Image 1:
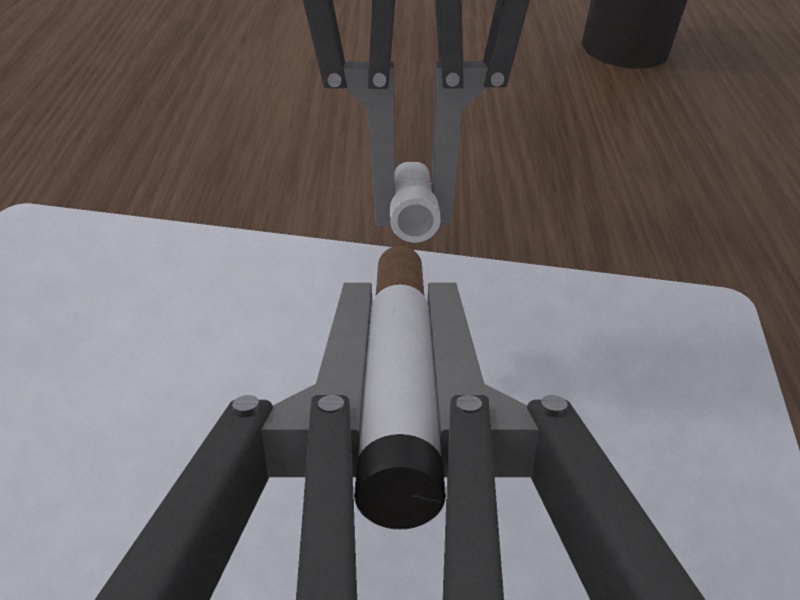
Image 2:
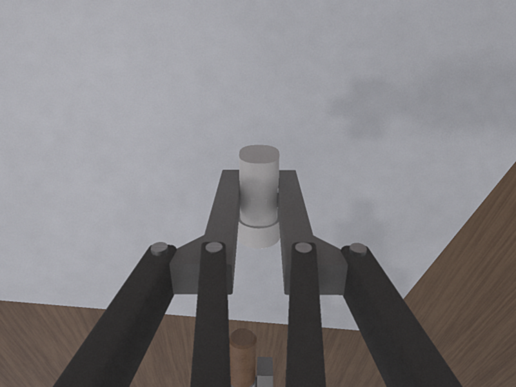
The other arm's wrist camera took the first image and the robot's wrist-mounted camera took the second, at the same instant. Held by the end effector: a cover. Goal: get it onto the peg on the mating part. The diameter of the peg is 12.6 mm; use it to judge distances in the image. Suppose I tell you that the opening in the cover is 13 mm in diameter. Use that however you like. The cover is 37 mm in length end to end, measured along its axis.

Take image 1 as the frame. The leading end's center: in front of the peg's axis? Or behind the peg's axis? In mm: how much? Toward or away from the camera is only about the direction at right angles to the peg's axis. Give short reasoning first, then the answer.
Image 1: leading end at (415, 220), peg at (399, 264)
Image 2: leading end at (258, 234), peg at (242, 336)
Let g be the gap along the axis, d the offset away from image 1's camera, and s the offset to the right in image 1
s ≈ 5.4 mm
In image 1 it looks 15.8 mm out along the axis: 0.42 g - 0.91 d + 0.03 s = 15.8
In image 2 it looks 39.1 mm out along the axis: 0.71 g + 0.7 d - 0.04 s = 39.1
Solving: g = 49.7 mm, d = 5.8 mm
Final answer: 5.8 mm behind

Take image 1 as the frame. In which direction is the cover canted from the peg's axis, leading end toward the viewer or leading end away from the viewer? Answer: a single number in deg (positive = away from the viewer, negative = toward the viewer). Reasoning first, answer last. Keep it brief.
Leading end at (415, 220)
30 mm back along its center line: (412, 186)
If it were straight, that would be at (413, 194)
The difference has a component of 8.2 px toward the viewer
At about 2.42 px/mm, that's 8.2 / 2.42 = 3.4 mm
Its back end leans asin(3.4 / 30) = 7° that way, so its leading end points away from the viewer
Final answer: 7
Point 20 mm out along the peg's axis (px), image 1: (399, 238)
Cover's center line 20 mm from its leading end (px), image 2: (258, 193)
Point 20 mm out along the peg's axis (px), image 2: (243, 301)
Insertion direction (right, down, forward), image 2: [-0.03, 0.90, 0.43]
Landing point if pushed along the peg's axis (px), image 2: (255, 328)
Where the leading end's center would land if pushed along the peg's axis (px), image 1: (419, 282)

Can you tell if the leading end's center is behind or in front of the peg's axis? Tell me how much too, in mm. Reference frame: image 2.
5.5 mm behind

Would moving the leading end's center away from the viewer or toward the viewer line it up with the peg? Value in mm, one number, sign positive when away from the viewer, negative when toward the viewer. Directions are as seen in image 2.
-5.5
